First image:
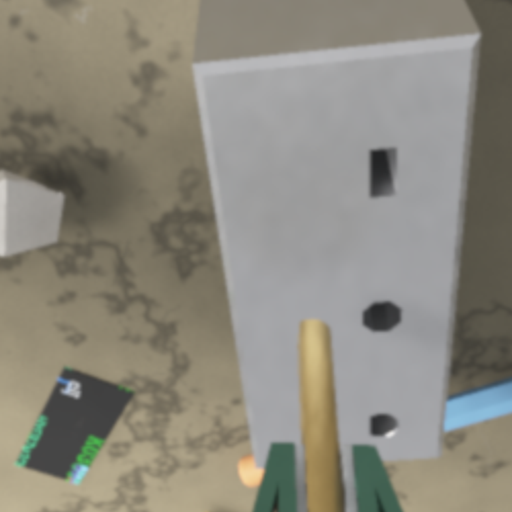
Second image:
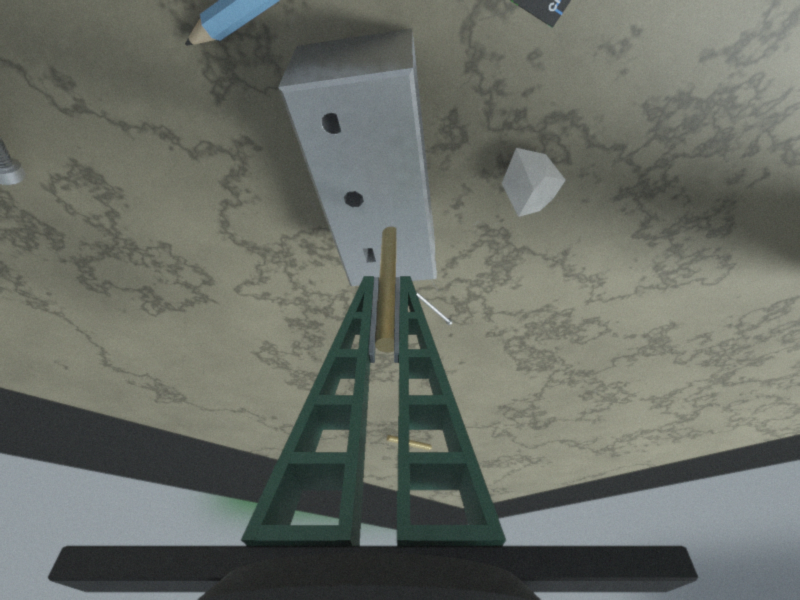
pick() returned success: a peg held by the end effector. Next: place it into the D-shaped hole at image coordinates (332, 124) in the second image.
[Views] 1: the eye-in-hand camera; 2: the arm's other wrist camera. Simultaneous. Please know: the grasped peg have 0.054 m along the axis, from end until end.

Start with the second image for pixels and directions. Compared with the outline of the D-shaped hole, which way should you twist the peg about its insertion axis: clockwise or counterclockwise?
Twist it counterclockwise.
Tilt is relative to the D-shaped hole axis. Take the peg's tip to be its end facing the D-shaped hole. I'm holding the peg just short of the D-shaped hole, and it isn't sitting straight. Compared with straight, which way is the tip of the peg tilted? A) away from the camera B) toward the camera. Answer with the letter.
A
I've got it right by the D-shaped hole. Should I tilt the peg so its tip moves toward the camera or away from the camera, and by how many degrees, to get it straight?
Tip toward the camera, 4°
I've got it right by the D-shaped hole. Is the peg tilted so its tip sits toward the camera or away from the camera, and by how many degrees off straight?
Tip away from the camera, 4°
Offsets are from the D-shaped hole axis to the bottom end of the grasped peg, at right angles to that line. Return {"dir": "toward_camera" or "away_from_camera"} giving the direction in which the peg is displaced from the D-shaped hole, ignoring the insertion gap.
{"dir": "away_from_camera"}
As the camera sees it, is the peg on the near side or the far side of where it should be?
the far side
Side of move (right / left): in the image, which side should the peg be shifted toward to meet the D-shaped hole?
Left
